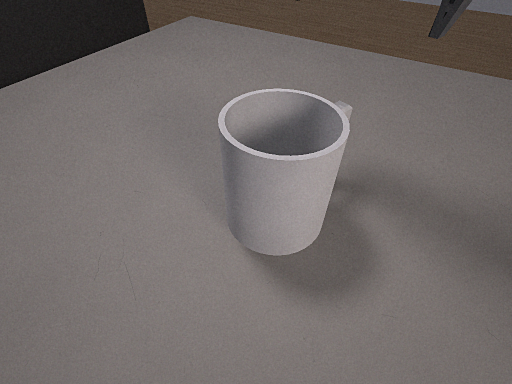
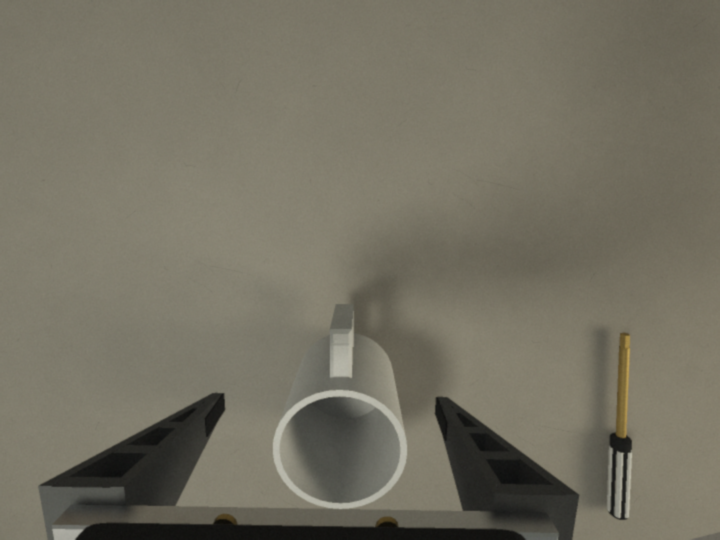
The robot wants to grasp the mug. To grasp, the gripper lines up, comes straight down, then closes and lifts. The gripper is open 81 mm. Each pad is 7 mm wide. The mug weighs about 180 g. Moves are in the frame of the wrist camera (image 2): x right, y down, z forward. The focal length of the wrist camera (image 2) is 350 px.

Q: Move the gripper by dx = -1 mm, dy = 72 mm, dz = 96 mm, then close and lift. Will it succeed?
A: No.
